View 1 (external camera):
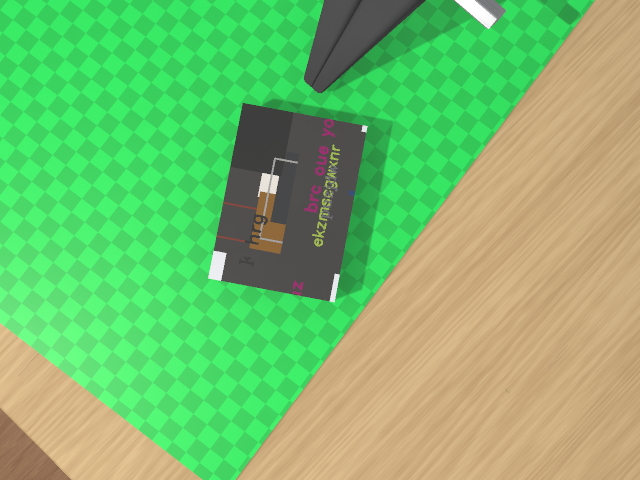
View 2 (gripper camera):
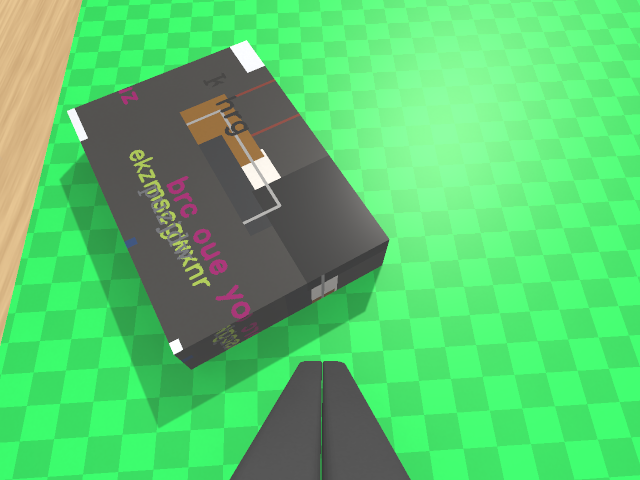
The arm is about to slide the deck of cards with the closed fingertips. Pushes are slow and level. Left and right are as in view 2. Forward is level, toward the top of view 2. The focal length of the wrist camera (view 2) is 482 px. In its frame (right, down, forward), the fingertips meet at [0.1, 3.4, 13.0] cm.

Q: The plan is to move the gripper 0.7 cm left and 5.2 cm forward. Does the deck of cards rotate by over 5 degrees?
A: Yes

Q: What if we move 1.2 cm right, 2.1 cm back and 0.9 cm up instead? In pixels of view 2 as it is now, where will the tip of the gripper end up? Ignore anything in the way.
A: [375, 450]

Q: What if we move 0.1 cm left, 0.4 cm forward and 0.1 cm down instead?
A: [319, 353]

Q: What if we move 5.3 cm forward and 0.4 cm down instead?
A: [321, 204]
